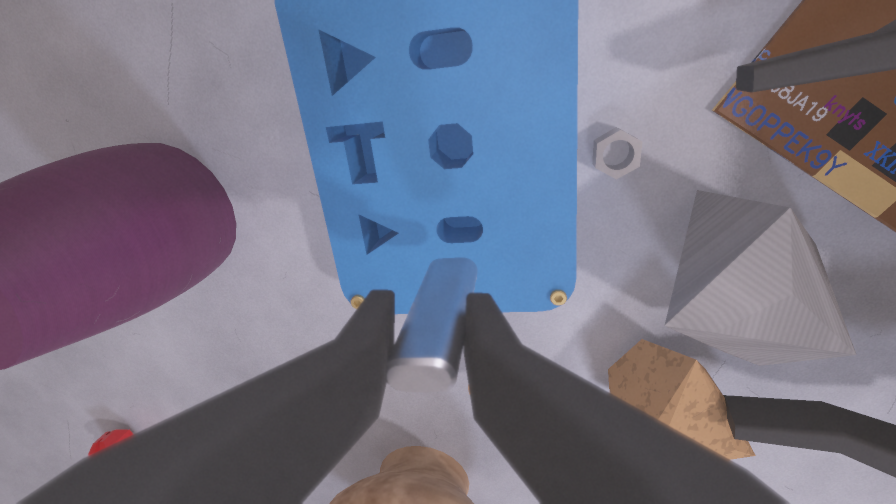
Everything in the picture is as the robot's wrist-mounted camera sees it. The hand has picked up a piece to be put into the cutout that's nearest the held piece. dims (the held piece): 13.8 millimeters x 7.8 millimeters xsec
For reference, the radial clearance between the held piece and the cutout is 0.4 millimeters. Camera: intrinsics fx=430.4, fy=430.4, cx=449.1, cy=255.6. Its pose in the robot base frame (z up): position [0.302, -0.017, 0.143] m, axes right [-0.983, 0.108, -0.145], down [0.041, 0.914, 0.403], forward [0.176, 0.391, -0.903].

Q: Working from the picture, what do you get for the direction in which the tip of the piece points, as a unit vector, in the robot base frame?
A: [0.00, 0.00, -1.00]

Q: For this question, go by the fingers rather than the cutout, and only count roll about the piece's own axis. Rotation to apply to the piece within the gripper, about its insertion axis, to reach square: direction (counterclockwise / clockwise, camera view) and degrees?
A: clockwise, 9°

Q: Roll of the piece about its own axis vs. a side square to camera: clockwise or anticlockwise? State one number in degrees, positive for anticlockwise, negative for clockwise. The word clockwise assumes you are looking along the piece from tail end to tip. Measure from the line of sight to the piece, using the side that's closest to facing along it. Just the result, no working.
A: +22

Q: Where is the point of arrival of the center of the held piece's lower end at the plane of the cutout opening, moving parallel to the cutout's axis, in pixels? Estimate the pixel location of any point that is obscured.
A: [460, 245]

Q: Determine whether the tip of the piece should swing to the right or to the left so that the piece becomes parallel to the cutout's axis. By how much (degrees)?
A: 0°

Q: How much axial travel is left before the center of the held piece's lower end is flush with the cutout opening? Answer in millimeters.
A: 17.1 mm

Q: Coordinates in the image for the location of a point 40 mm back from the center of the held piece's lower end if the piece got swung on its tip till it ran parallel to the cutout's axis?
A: [425, 357]

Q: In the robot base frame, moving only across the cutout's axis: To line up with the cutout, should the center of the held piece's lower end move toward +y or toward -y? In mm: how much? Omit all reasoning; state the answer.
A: -y, 5.3 mm

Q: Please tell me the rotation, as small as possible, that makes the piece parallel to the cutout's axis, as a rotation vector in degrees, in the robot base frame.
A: [0, 0, 0]

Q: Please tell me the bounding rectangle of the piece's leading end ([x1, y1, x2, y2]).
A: [432, 259, 474, 279]

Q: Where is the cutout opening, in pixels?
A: [459, 229]

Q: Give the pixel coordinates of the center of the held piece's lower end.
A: [453, 269]

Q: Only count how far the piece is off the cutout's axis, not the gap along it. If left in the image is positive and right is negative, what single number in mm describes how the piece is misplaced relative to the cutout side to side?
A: -1.9 mm

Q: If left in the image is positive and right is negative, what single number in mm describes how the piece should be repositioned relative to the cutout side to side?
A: +1.9 mm

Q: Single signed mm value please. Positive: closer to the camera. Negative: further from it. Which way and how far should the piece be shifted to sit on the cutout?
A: 5.0

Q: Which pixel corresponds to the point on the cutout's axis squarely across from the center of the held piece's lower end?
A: [451, 251]
